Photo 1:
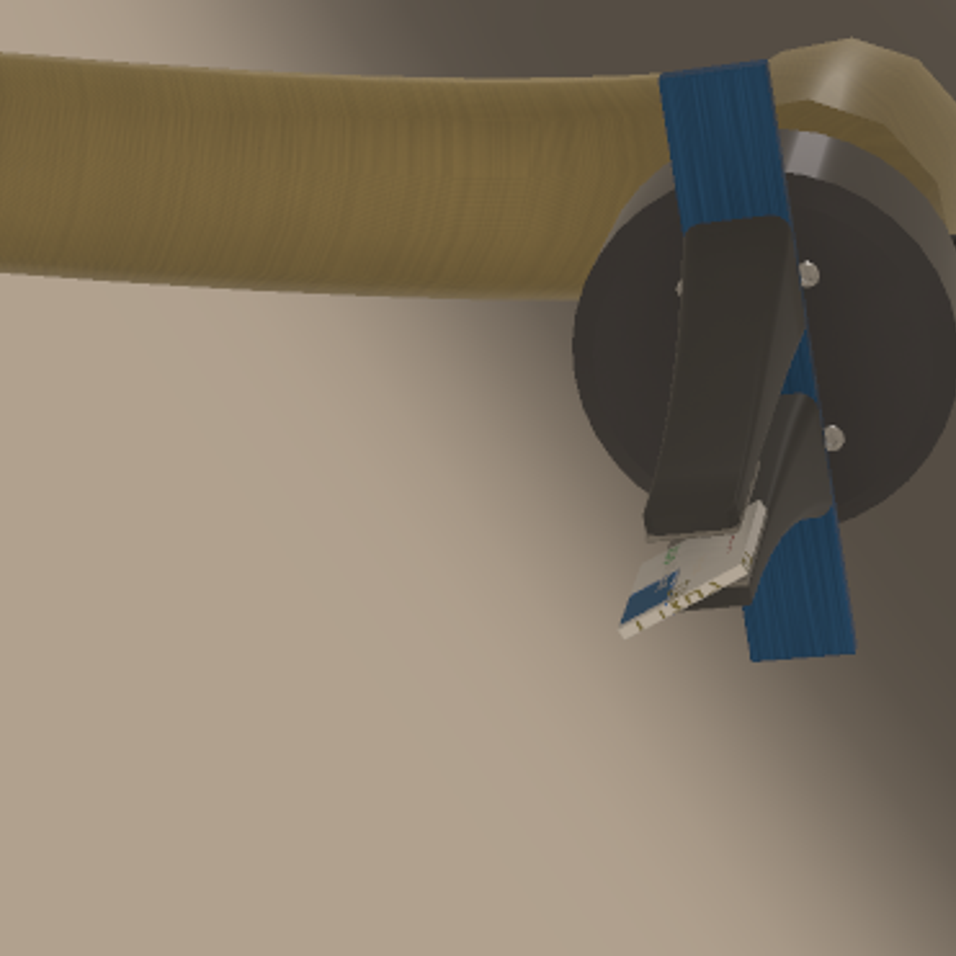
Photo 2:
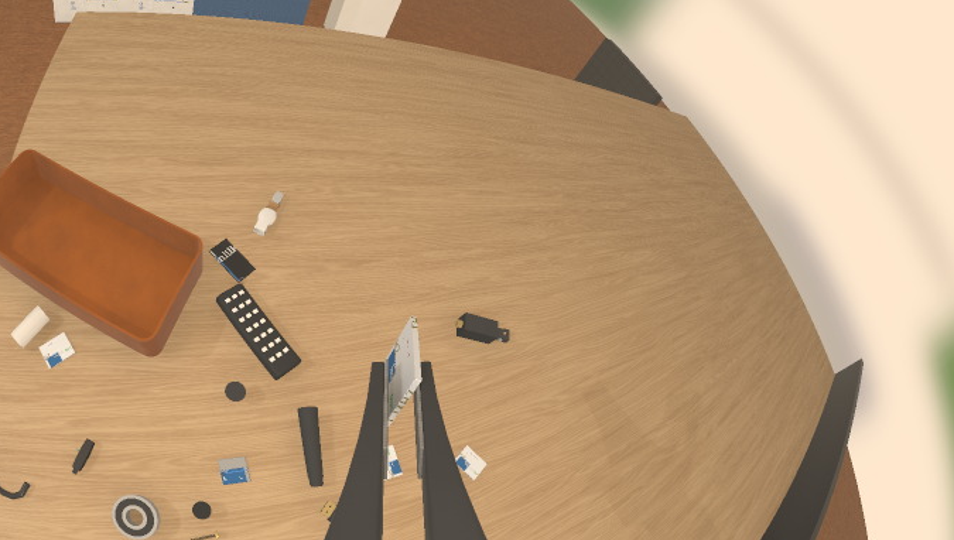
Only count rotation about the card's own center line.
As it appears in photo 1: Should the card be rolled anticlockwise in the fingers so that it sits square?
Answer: no
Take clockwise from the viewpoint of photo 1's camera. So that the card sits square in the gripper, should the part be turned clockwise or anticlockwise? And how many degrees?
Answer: 24° clockwise
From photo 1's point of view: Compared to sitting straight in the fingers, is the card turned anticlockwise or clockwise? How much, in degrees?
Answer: 24° anticlockwise
